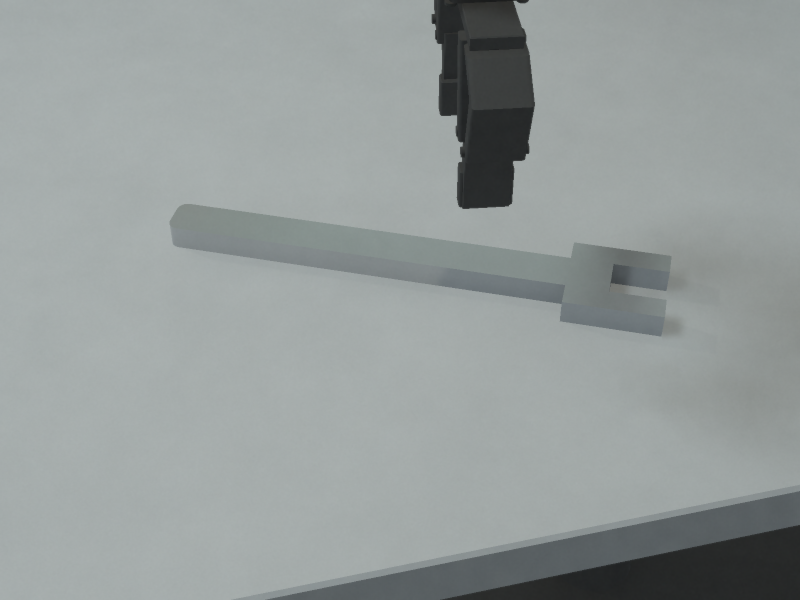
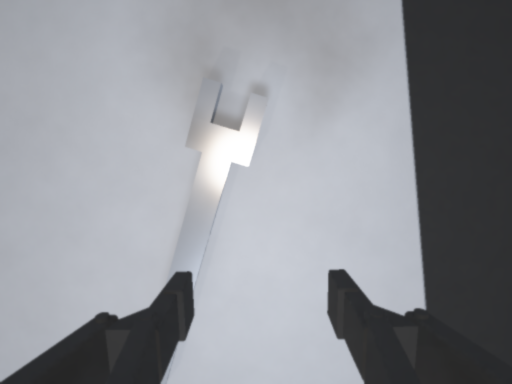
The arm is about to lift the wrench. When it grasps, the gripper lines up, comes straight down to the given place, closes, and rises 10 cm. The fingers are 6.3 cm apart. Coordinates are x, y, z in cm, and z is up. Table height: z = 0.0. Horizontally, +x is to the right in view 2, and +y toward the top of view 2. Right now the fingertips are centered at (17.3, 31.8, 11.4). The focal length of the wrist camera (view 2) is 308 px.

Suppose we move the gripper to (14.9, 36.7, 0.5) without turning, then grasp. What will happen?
It swings in the fingers, since they grip too far from its center of mass.

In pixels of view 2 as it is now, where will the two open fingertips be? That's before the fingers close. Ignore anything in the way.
(188, 167) and (267, 166)

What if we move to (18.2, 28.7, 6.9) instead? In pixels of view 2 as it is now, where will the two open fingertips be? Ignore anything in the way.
(223, 304) and (322, 302)

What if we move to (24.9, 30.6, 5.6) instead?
(325, 267) and (421, 266)

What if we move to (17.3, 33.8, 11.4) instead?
(192, 254) and (329, 252)

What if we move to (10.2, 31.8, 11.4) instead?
(43, 293) and (175, 291)

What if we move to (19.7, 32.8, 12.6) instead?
(241, 287) and (388, 285)

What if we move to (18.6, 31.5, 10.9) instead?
(221, 295) and (350, 293)

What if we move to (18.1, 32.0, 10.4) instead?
(211, 280) and (337, 278)
